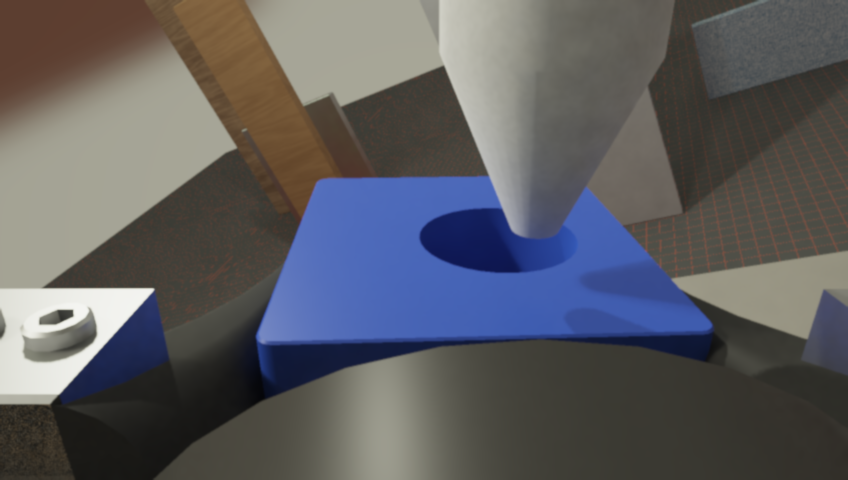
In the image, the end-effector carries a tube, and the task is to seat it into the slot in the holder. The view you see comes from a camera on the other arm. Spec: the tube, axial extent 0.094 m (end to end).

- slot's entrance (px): (497, 236)
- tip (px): (534, 228)
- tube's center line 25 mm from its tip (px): (550, 24)
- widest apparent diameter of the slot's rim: 158 px
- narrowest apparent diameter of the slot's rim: 64 px
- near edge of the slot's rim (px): (492, 272)
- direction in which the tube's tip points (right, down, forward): [0.02, 0.89, 0.45]
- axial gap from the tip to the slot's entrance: 8.1 mm
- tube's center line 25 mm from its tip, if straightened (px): (552, 23)
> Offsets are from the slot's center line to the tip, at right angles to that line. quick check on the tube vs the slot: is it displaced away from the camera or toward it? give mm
toward the camera, 14.8 mm
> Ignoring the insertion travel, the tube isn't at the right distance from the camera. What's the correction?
Move it farther from the camera.
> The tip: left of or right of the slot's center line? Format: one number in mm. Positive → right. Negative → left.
+5.2
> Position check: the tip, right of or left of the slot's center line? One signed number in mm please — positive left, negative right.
-5.2
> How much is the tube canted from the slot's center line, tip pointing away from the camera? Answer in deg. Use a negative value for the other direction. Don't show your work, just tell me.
+2
